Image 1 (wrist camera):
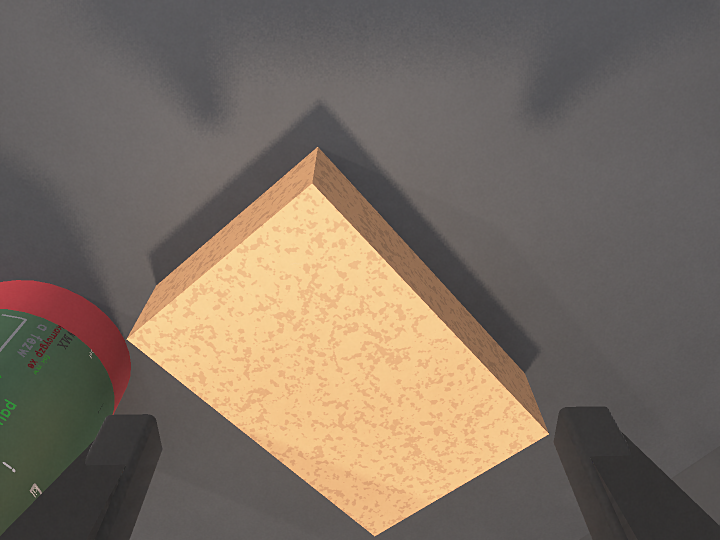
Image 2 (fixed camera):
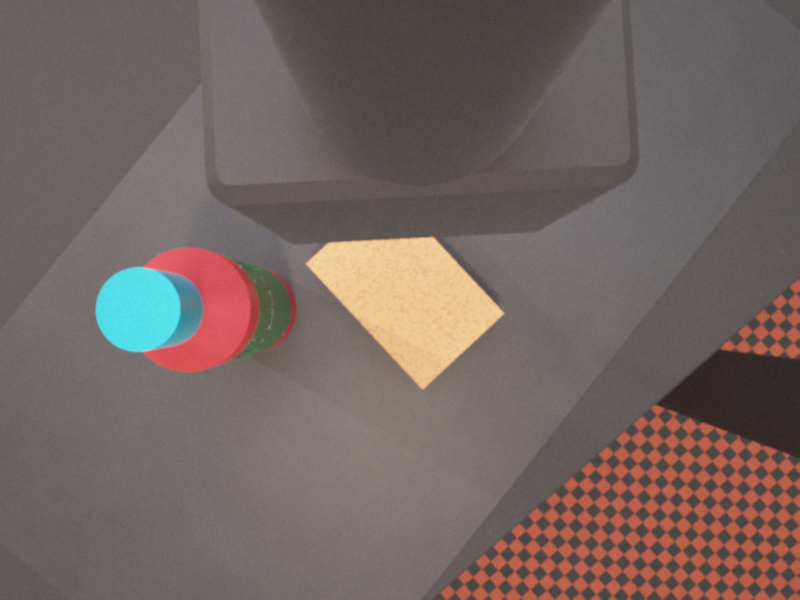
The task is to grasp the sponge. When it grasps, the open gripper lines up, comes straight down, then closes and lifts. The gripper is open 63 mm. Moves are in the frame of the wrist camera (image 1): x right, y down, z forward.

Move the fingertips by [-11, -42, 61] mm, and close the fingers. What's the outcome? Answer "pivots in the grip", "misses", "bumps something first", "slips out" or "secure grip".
slips out

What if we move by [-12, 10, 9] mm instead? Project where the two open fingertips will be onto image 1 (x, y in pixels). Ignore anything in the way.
[109, 475] and [473, 468]

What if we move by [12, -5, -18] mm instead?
[208, 431] and [688, 422]

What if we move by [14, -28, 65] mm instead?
[290, 260] and [529, 257]

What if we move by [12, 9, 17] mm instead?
[254, 459] and [592, 453]
